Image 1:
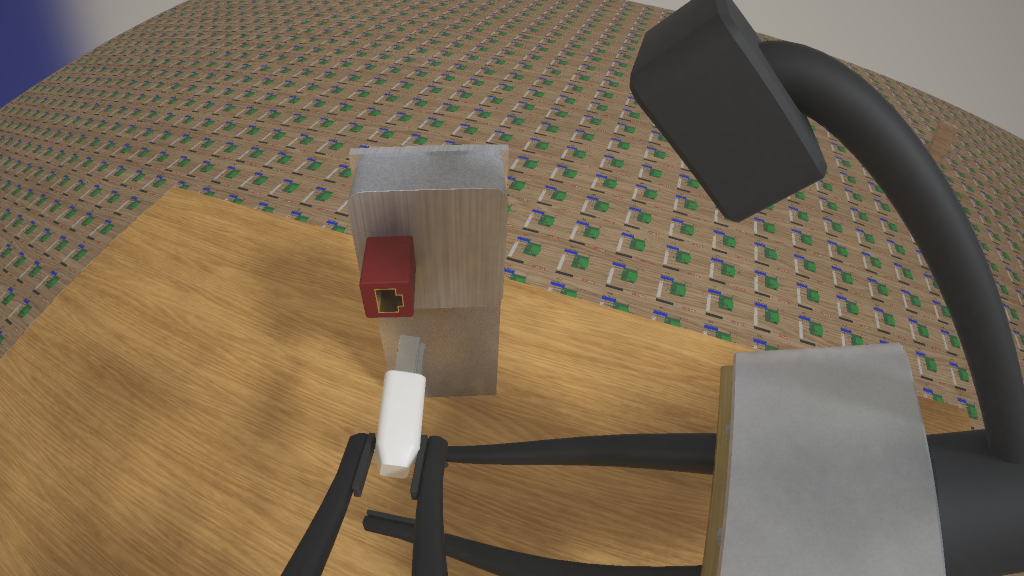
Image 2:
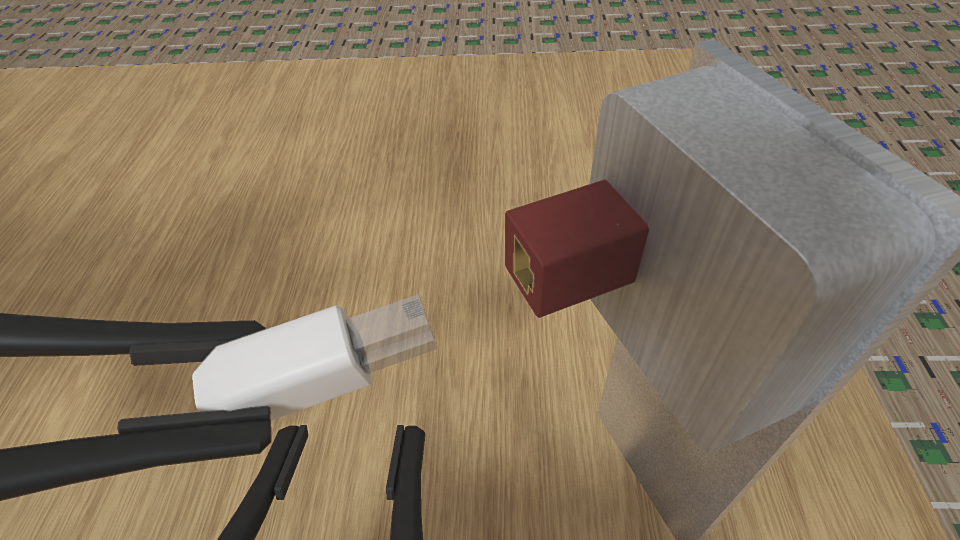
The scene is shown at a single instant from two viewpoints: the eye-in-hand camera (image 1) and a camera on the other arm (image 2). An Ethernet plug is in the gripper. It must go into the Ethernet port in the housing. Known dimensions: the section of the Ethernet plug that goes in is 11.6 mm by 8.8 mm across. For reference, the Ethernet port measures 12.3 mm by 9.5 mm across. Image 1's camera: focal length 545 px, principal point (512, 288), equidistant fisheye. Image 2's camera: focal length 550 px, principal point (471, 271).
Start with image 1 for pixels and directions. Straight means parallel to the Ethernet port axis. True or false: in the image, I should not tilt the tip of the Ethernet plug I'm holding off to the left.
False

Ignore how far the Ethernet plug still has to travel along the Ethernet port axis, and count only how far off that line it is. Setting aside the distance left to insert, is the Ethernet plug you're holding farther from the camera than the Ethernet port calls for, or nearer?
Nearer

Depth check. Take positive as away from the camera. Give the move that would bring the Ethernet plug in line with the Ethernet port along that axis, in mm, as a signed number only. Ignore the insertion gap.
+6.8

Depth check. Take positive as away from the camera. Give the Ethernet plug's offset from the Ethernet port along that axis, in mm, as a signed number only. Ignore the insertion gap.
-6.8

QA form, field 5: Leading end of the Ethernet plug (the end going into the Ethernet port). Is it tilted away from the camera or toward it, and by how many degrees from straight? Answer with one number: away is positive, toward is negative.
-7°

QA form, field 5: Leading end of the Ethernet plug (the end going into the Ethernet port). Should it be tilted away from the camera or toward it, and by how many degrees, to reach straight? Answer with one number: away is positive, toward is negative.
7°

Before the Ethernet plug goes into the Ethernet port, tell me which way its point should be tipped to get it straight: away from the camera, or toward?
Away

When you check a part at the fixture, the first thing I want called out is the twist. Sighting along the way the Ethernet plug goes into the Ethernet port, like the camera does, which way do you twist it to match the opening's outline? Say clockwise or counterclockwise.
counterclockwise

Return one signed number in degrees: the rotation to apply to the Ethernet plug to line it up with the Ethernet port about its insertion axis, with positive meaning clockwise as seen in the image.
-12

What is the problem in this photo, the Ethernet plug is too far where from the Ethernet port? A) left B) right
B

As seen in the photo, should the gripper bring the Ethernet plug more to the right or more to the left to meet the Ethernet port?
It should bring it more to the left.
